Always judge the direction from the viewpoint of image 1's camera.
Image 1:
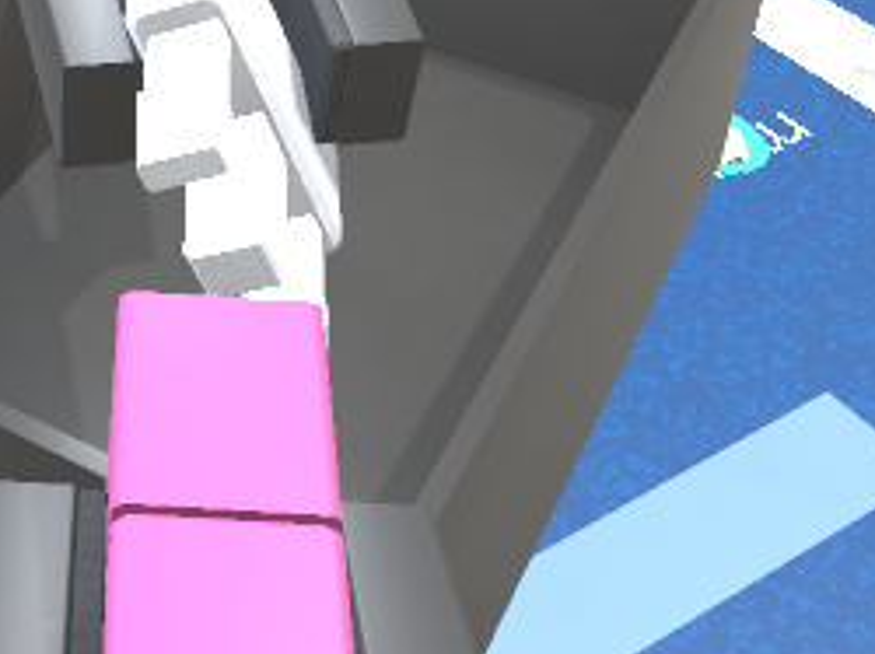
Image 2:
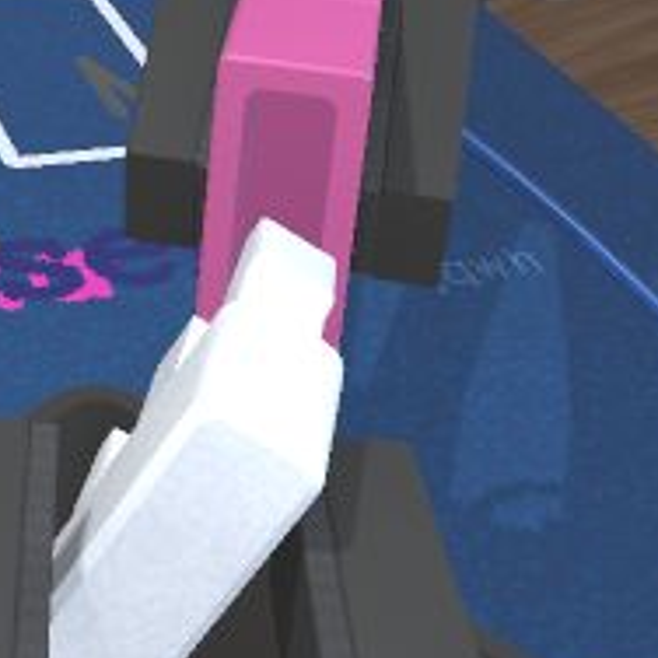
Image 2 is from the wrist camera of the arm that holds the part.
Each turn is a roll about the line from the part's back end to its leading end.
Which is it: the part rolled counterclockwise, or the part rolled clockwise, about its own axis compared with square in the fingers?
Counterclockwise
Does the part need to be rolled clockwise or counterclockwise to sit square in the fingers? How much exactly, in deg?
25° clockwise
